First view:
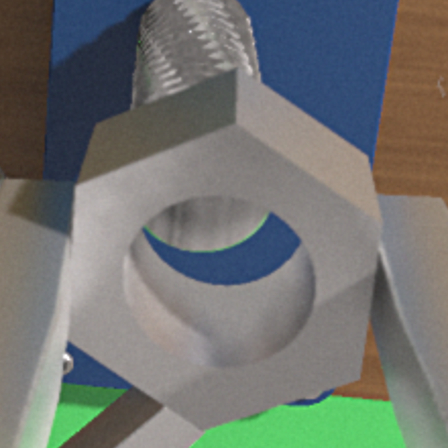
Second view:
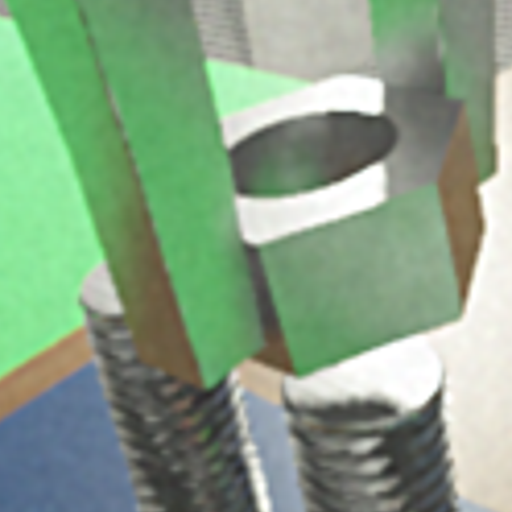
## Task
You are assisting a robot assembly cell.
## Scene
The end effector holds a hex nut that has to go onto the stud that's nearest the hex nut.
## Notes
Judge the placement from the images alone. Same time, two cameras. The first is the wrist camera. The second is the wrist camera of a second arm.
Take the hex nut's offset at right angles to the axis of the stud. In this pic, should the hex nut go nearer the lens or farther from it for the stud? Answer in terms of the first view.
Farther

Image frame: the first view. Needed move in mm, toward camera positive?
-3 mm

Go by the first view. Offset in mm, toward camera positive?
3 mm

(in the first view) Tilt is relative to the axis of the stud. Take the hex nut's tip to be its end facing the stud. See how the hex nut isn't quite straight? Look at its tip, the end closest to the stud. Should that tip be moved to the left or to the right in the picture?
Left

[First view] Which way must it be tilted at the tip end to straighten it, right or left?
left

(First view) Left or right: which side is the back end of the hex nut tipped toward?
Left

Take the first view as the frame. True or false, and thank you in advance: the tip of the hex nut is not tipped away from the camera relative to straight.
False

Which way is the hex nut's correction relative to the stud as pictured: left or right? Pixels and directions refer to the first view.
Left

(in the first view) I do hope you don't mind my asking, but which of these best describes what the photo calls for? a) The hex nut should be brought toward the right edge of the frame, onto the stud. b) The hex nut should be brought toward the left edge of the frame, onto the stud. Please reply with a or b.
b
